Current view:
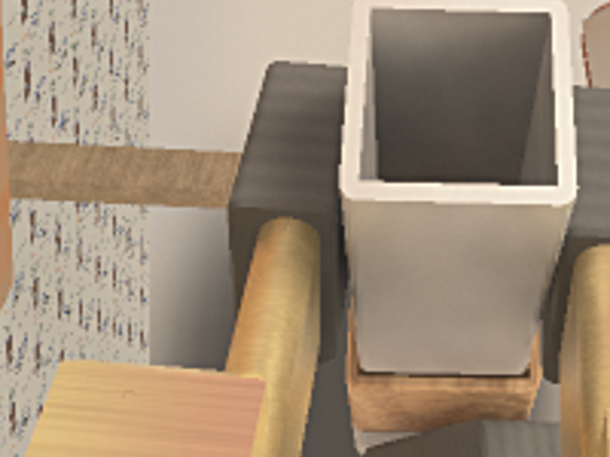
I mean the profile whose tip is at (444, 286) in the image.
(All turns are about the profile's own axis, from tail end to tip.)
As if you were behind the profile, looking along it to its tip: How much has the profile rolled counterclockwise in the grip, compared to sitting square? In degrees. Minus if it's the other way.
+4

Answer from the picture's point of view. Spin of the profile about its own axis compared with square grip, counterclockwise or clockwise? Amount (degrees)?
4° counterclockwise
